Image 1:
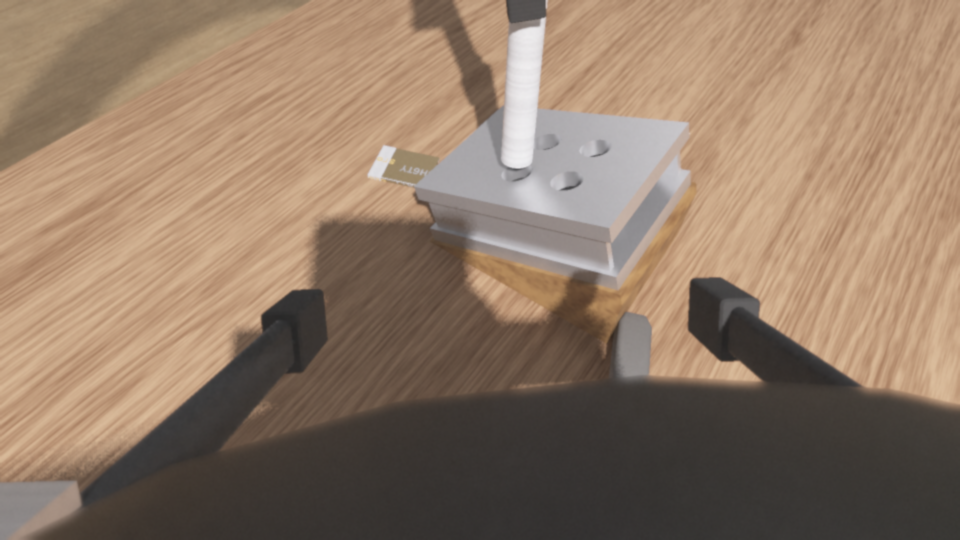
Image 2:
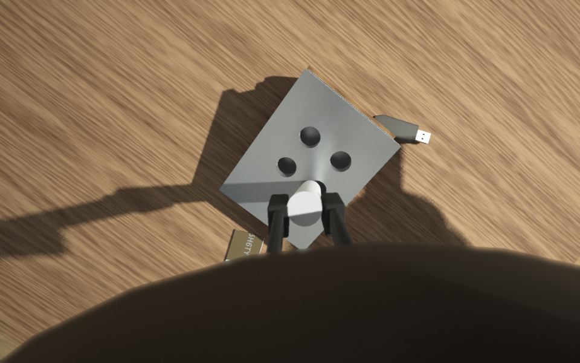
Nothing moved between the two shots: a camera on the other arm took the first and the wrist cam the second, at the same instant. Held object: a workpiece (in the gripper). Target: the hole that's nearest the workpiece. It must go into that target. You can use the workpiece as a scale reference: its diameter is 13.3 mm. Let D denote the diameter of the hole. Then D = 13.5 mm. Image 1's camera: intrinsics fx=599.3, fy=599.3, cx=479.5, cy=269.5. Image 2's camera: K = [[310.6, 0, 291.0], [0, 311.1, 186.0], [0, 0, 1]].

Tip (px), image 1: [516, 159]
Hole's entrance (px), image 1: [516, 172]
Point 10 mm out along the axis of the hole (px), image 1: [511, 152]
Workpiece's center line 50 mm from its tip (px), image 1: [525, 43]
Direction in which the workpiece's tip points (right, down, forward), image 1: [-0.02, 0.73, 0.68]
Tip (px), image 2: [310, 190]
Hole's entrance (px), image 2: [316, 190]
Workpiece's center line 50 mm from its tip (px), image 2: [307, 199]
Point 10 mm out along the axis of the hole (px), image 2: [315, 195]
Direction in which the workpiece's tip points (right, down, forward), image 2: [0.09, -0.07, 0.99]
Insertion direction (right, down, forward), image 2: [0.13, -0.33, 0.93]
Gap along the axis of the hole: 0.42 cm
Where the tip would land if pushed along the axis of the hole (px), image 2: [310, 188]
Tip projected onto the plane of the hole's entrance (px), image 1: [518, 167]

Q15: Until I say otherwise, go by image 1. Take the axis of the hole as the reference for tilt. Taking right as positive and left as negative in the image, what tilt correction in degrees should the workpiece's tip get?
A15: 15°

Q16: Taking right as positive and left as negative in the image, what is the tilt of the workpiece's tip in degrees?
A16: -15°

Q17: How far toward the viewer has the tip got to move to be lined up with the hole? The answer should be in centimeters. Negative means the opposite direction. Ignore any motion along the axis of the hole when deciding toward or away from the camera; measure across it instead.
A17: 0.35

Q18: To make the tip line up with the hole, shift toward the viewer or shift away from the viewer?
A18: Toward

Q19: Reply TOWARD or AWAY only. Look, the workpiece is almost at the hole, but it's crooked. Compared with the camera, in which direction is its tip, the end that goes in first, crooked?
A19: AWAY
